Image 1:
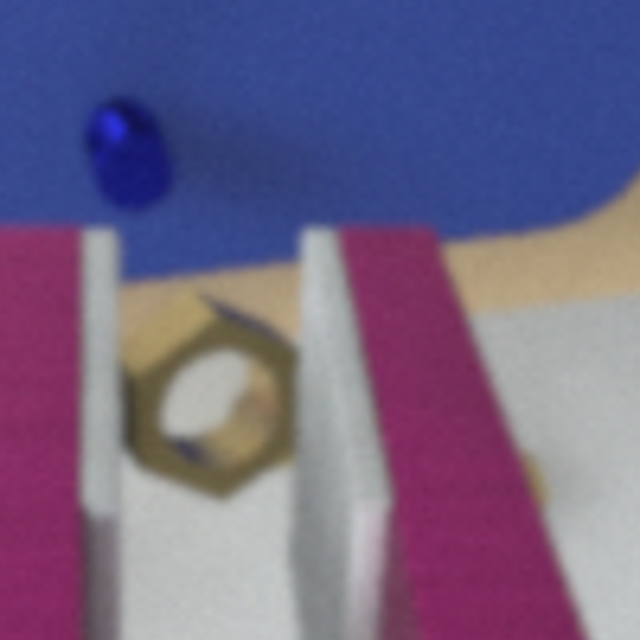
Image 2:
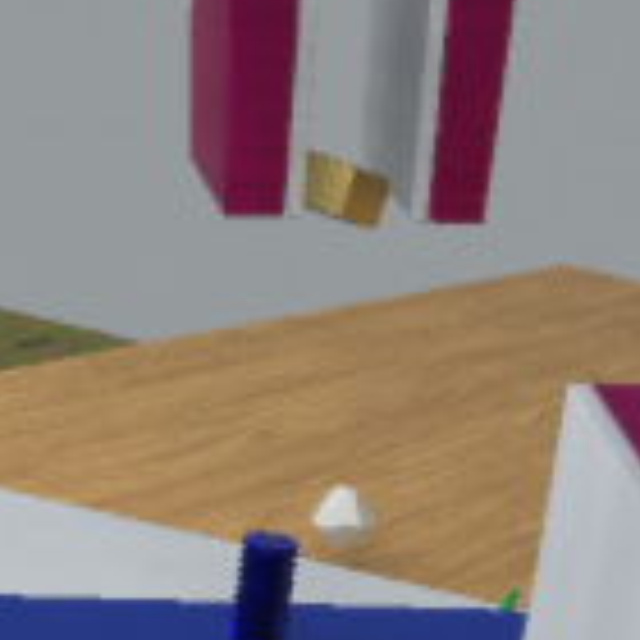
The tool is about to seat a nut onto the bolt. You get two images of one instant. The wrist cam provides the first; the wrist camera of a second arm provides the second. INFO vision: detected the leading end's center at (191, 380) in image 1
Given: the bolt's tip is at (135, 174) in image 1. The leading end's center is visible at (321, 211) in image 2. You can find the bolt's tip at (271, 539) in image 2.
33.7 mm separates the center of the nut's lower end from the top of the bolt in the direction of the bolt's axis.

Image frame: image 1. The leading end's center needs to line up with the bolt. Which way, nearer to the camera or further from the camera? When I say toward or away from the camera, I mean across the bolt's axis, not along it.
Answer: nearer

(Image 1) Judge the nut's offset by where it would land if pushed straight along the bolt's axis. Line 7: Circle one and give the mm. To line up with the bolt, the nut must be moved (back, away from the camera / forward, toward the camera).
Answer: Forward, toward the camera, 2.4 mm

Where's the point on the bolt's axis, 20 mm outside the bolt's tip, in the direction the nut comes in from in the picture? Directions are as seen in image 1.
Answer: (164, 263)

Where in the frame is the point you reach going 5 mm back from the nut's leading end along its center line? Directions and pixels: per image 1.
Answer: (221, 410)

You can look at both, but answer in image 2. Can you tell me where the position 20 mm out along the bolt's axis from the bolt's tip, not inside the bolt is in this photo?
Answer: (297, 345)

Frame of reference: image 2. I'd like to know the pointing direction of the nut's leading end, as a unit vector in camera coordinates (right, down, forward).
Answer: [-0.29, 0.91, 0.29]

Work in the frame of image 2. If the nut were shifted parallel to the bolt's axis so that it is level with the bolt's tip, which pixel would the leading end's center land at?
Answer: (277, 547)

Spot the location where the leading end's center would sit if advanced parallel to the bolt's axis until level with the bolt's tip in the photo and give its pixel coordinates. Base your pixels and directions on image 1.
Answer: (136, 208)

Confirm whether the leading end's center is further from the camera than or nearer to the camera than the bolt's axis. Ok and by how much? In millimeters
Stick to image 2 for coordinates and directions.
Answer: nearer, 2.4 mm

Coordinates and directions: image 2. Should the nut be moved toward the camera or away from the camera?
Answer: away from the camera
